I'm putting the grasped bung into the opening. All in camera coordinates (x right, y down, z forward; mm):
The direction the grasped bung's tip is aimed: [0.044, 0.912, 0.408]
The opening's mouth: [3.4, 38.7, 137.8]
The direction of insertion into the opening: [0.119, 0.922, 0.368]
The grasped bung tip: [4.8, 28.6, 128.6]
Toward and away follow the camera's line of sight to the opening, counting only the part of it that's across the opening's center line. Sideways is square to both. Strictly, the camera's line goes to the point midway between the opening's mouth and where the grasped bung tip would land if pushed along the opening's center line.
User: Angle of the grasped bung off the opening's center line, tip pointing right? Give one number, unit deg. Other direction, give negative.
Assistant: -4.2
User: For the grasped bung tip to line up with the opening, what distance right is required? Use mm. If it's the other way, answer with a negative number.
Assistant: -3
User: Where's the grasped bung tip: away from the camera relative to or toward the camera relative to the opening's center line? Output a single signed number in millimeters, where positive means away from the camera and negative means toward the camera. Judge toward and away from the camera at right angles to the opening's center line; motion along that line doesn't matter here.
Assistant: -5
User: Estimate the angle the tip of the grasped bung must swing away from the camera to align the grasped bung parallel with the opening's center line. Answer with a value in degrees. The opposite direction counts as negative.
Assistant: -2.6
